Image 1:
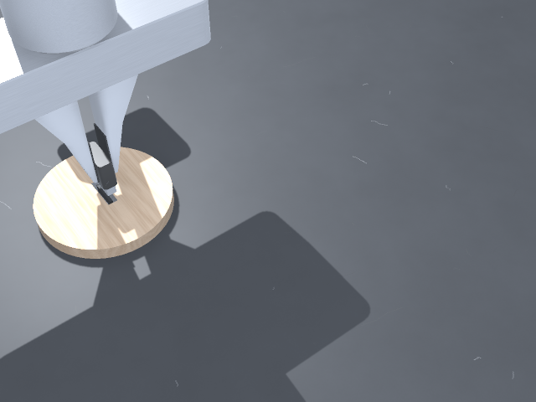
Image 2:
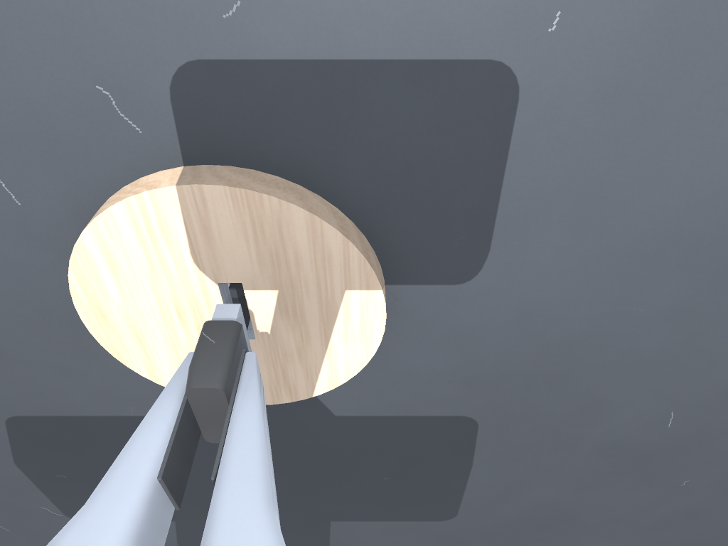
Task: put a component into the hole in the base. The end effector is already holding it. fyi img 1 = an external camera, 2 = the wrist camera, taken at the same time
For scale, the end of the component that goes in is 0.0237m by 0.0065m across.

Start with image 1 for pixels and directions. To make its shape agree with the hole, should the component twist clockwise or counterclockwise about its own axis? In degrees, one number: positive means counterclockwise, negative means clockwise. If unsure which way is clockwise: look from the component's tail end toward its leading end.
0.7

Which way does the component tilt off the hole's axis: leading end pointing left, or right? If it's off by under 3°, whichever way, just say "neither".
neither

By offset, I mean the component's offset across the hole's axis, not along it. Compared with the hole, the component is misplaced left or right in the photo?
Right

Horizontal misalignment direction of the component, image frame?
right

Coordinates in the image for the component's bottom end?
(103, 183)

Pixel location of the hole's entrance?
(104, 191)

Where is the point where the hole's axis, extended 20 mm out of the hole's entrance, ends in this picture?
(99, 171)

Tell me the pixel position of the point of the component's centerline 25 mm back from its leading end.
(97, 156)

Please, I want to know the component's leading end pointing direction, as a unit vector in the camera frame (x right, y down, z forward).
[0.00, 0.66, 0.75]

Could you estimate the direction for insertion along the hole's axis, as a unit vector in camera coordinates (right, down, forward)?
[0.00, 0.66, 0.75]

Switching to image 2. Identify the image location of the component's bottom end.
(236, 332)

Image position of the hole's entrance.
(237, 312)

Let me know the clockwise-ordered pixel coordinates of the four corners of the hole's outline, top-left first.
(217, 283), (241, 282), (255, 339), (233, 339)

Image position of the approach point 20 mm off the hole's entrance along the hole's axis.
(222, 366)

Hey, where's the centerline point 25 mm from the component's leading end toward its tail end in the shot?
(216, 408)

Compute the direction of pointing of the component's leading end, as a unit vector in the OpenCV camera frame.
[0.00, -0.66, 0.75]

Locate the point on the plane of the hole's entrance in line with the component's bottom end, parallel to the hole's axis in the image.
(241, 313)

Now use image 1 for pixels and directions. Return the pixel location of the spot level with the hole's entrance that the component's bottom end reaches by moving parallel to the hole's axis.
(105, 191)
